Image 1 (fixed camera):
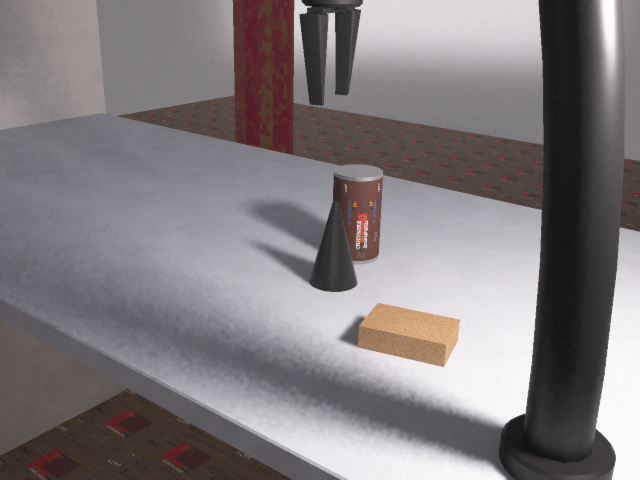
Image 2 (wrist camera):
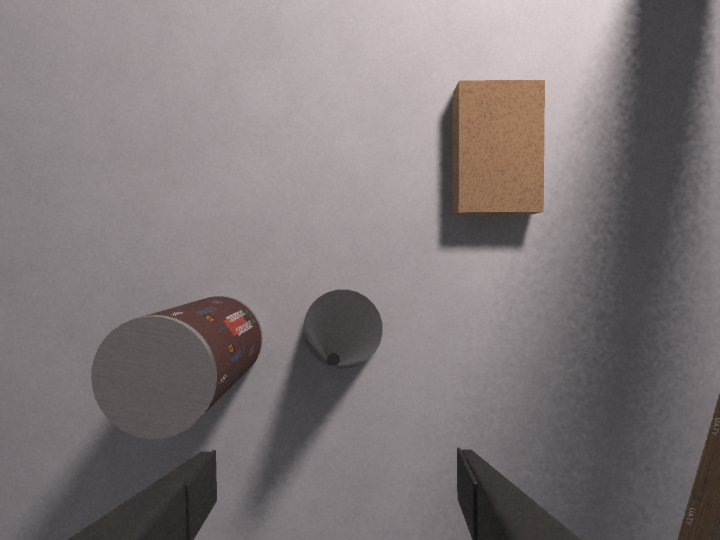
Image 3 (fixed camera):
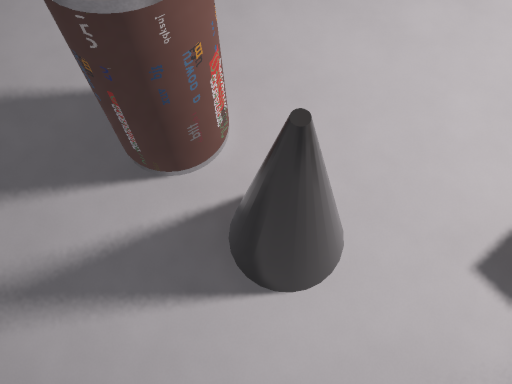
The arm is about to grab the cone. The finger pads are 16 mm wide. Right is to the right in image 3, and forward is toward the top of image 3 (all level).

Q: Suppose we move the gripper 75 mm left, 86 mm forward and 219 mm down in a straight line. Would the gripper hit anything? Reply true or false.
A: true
